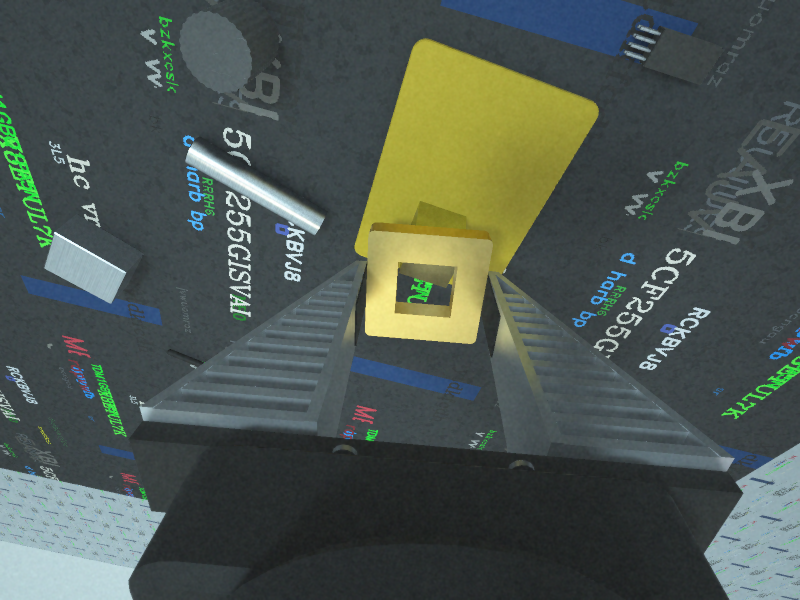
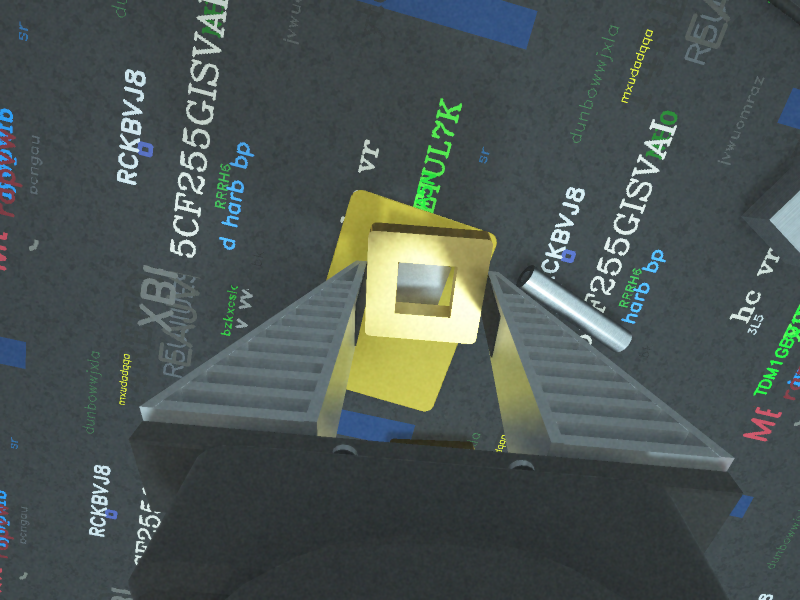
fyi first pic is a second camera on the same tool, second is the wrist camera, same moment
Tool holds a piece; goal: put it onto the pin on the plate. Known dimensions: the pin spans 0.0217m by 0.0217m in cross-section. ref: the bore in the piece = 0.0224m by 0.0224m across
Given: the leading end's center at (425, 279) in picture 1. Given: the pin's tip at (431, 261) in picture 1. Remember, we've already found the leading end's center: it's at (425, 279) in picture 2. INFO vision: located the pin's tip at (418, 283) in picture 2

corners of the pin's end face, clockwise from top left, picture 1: (414, 232), (465, 249), (446, 288), (398, 273)
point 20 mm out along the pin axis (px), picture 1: (427, 293)
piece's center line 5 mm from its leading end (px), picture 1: (425, 285)
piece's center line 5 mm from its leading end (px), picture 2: (425, 285)
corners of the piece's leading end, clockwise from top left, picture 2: (371, 221), (490, 230), (472, 331), (367, 322)
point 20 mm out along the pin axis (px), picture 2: (422, 295)
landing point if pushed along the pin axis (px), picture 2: (423, 275)
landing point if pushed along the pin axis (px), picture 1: (426, 268)
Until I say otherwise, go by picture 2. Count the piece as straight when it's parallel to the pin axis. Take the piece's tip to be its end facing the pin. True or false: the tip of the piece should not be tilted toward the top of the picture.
True
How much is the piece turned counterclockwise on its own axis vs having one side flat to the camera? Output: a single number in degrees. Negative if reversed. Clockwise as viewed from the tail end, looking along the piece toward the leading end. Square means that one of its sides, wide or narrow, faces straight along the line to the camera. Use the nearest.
-6
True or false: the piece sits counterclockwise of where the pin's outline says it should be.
True.
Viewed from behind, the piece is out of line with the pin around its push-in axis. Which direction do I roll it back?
Clockwise
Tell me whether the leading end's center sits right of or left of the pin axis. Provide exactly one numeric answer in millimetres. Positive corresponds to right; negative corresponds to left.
+2
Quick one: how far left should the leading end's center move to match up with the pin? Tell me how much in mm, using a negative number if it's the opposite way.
+2
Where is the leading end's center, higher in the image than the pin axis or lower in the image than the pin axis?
higher
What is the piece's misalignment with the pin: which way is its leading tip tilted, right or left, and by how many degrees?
Right, 4 degrees
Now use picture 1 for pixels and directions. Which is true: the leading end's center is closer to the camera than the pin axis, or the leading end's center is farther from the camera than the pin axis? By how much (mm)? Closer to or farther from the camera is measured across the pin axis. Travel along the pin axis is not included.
farther, 4 mm
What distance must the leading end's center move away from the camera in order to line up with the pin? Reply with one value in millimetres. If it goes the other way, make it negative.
-4
